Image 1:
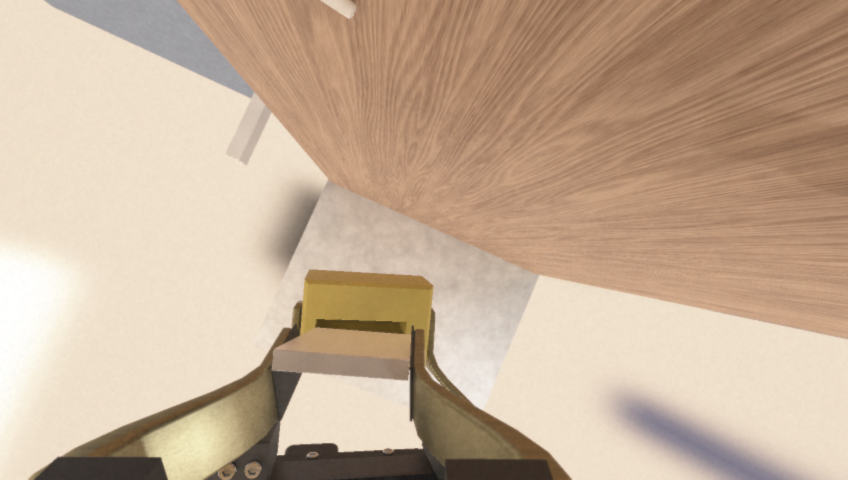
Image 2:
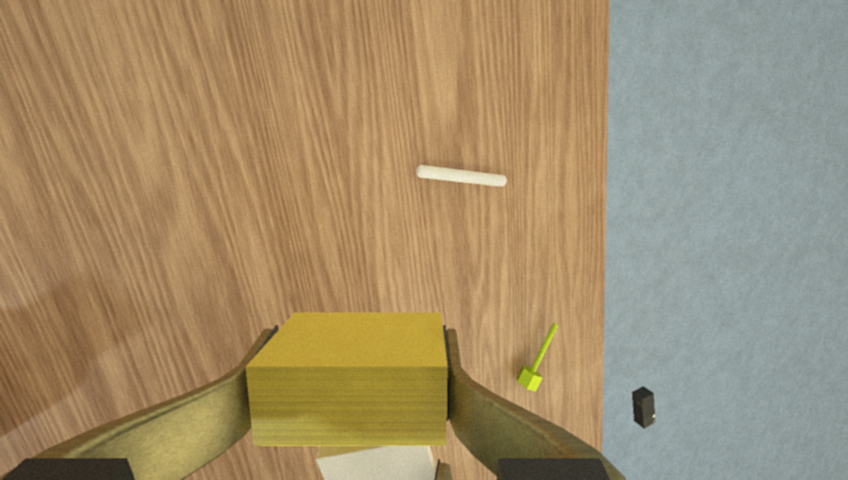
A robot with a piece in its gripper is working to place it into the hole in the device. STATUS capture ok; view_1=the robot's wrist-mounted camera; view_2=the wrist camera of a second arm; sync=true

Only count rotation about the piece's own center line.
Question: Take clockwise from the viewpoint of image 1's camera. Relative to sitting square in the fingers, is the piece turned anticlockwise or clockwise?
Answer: clockwise
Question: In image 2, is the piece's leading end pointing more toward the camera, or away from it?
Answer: toward
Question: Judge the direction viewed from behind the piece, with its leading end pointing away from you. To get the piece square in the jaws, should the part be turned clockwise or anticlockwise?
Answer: anticlockwise
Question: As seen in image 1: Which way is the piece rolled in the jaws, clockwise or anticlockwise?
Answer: clockwise
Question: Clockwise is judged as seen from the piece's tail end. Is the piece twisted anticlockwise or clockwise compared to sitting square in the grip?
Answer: clockwise
